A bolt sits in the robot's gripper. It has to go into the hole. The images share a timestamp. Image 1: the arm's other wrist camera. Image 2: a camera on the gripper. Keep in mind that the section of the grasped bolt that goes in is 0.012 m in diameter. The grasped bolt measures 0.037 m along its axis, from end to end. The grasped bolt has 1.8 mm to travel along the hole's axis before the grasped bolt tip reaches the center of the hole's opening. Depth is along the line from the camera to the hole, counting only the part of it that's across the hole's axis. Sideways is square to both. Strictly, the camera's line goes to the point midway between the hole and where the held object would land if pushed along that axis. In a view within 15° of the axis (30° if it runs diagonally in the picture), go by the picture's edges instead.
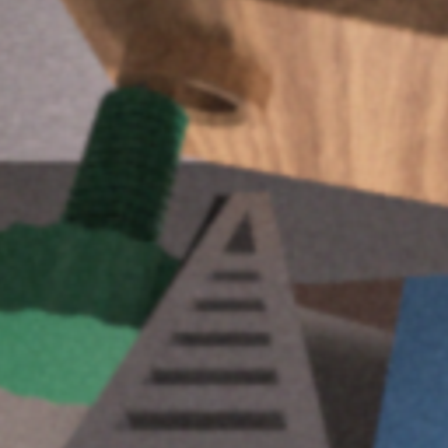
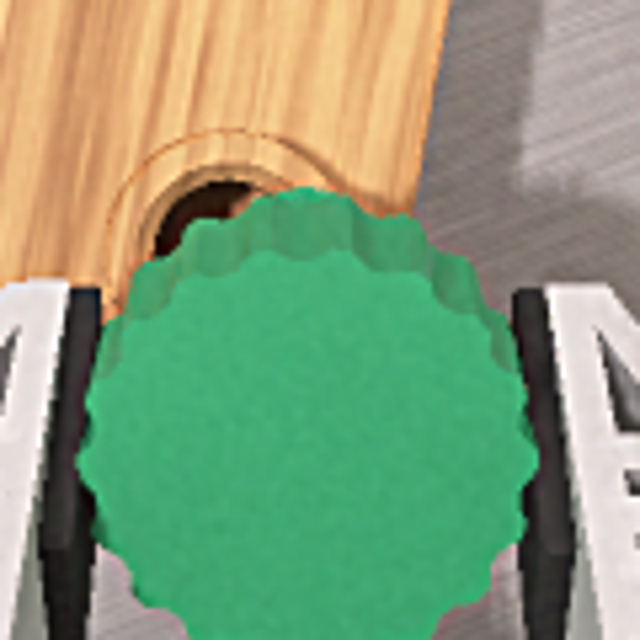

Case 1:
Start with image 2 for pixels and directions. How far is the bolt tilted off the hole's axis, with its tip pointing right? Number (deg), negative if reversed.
+8
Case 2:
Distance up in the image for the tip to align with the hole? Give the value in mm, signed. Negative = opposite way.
-0.3
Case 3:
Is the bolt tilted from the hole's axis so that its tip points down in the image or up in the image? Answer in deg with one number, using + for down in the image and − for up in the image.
-15
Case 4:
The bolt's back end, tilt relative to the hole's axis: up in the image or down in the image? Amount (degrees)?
Down, 15°
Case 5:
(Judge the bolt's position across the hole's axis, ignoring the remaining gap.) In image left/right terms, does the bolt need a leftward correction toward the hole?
Yes
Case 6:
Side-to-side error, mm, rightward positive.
6.0 mm
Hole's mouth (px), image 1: (190, 105)
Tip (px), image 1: (145, 112)
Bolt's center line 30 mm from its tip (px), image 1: (87, 310)
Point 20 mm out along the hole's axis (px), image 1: (152, 245)
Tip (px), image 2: (307, 254)
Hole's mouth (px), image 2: (230, 256)
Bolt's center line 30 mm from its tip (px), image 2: (307, 417)
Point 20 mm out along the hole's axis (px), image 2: (259, 284)
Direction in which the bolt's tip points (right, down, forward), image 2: [0.03, -0.24, 0.97]
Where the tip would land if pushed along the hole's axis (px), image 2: (304, 252)
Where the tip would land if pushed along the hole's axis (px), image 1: (148, 100)
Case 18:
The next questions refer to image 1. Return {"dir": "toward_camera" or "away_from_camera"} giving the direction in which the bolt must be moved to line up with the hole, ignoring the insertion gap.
{"dir": "toward_camera"}
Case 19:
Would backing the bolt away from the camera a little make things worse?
Yes
